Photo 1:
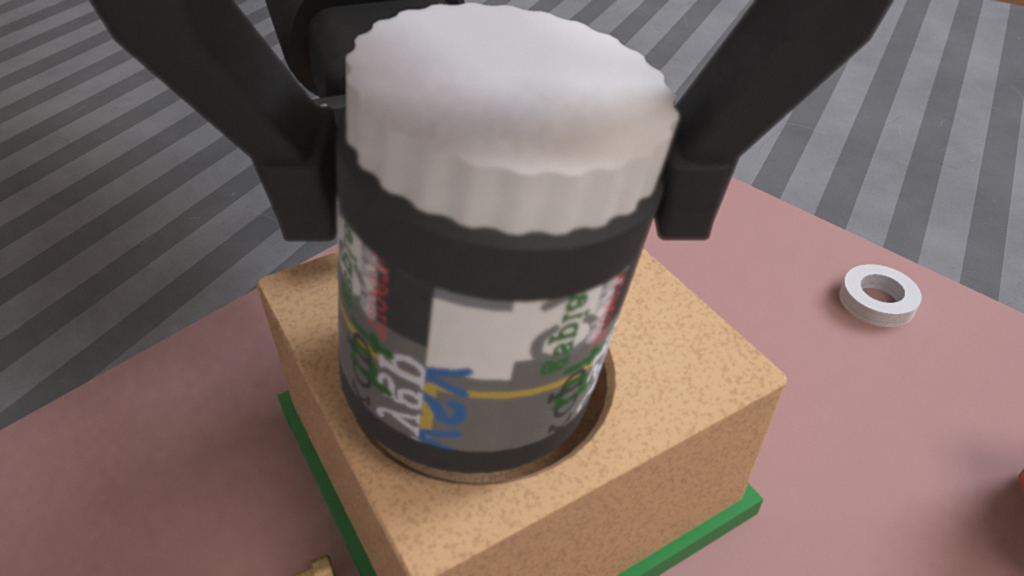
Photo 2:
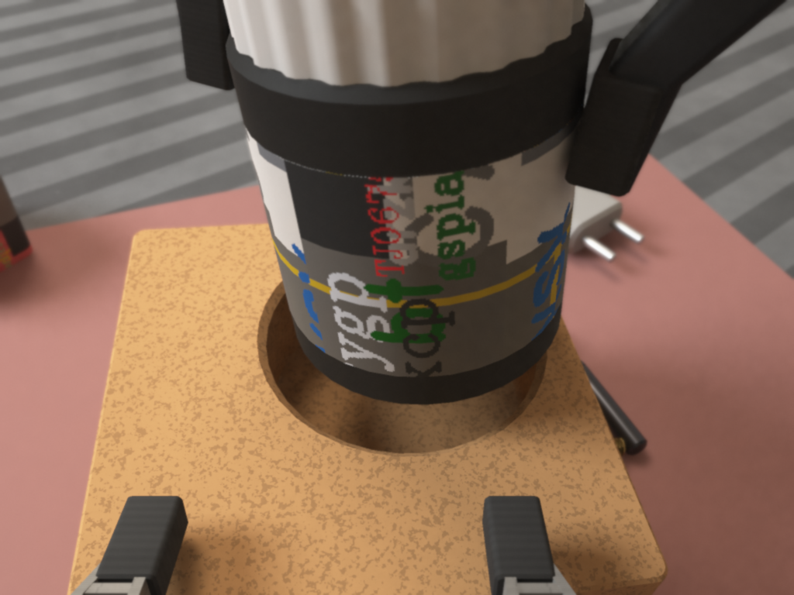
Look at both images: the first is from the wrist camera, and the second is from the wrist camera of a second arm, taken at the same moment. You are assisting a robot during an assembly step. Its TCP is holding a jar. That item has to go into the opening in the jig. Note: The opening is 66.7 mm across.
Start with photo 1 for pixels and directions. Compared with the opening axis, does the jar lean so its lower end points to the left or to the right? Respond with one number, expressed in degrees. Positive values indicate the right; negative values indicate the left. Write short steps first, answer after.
Lower end at (466, 369)
50 mm back along its center line: (492, 217)
If it were straight, that would be at (457, 213)
The difference has a component of 34.5 px to the right
At about 4.74 px/mm, that's 34.5 / 4.74 = 7.3 mm
Its tail end leans asin(7.3 / 50) = 8° that way, so its lower end points to the left
So: -8

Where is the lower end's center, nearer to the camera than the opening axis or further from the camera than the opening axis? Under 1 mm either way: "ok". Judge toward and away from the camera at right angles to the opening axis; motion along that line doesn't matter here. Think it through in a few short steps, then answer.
Photo 1: lower end at (466, 369), opening at (482, 369)
Photo 2: lower end at (426, 307), opening at (403, 330)
Let g be the gap along the axis, d the offset away from photo 1's camera, and s the offset to the right in photo 1
s ≈ -4.1 mm
In photo 1 it looks 0.2 mm out along the axis: 0.66 g + 0.76 d + 0.01 s = 0.2
In photo 2 it looks 6.2 mm out along the axis: 0.67 g - 0.72 d + 0.18 s = 6.2
Solving: g = 5.5 mm, d = -4.5 mm
So: Nearer

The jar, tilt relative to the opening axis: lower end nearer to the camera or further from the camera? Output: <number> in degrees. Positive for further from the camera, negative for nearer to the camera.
1
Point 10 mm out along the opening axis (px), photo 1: (481, 344)
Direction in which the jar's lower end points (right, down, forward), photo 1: [-0.15, 0.72, 0.68]
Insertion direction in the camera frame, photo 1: [0.00, 0.73, 0.68]
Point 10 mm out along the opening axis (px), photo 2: (405, 302)
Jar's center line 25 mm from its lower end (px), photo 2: (420, 223)
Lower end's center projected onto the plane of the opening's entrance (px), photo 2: (424, 322)
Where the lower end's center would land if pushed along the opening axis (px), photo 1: (467, 383)
